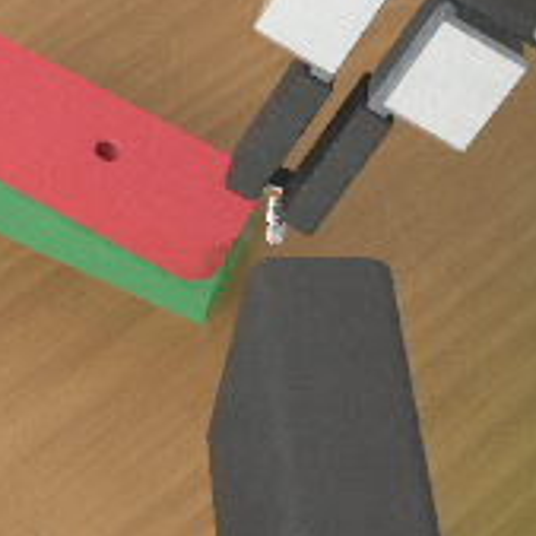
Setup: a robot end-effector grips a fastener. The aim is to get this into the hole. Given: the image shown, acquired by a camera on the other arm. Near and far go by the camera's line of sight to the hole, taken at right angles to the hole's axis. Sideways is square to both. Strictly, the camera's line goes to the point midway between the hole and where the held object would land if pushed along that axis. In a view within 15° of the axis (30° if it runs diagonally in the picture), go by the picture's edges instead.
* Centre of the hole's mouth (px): (108, 149)
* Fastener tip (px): (274, 236)
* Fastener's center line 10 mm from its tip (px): (277, 202)
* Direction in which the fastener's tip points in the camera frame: [0.12, 0.57, 0.81]
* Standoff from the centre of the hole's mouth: 20 mm
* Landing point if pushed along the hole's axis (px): (243, 288)
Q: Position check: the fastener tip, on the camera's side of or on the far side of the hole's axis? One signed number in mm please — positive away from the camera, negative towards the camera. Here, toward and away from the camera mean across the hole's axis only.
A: -15
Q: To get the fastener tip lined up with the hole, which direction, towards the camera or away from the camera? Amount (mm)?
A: 15 mm away
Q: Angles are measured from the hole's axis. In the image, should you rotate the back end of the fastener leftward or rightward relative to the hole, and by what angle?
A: Rightward, 14.9°
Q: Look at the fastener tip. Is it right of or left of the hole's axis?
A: Right
